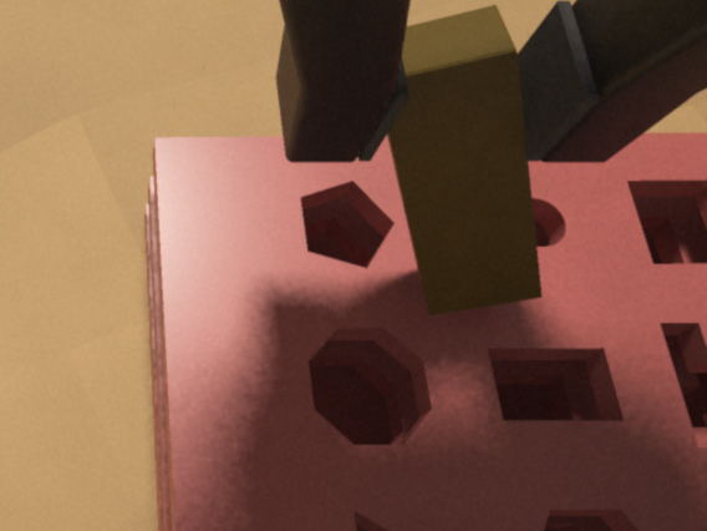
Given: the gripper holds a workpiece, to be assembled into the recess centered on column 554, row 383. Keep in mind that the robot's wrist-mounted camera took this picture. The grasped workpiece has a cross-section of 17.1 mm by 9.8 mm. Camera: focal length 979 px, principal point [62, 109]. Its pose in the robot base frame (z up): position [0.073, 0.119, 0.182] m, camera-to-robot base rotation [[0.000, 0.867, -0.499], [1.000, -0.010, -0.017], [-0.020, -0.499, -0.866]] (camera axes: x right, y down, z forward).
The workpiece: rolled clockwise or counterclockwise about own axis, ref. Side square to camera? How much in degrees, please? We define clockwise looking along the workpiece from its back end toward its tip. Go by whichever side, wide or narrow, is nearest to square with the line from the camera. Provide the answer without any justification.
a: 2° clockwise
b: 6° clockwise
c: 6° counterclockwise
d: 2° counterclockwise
c

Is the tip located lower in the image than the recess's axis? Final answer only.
No

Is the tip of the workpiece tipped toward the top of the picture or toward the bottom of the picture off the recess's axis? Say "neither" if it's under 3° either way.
Down

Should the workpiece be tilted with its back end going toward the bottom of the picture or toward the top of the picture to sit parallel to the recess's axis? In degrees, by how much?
Down, 18°

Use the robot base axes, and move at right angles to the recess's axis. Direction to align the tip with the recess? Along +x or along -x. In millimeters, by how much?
+x, 15.2 mm

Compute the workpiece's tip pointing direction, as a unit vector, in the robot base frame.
[0.31, 0.34, -0.89]

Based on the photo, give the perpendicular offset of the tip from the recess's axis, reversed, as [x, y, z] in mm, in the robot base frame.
[15.2, 10.5, 0.0]

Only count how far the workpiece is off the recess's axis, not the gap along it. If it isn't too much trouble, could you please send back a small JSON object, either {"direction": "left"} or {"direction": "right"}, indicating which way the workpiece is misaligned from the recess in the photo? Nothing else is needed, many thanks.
{"direction": "left"}

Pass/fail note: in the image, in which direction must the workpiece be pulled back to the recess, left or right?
Right

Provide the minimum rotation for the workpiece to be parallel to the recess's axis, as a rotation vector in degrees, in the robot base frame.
[-20, 18, 0]

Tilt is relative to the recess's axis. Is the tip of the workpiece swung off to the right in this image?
Yes.

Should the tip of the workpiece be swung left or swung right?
It should be swung left.

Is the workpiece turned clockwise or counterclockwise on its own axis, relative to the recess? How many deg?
0°

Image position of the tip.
[477, 283]

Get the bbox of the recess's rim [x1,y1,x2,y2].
[487, 348, 624, 420]

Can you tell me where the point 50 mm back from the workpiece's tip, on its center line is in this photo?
[439, 57]

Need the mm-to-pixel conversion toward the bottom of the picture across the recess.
6.5

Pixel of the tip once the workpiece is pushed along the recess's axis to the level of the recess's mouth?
[468, 292]

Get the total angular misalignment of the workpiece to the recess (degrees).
27°
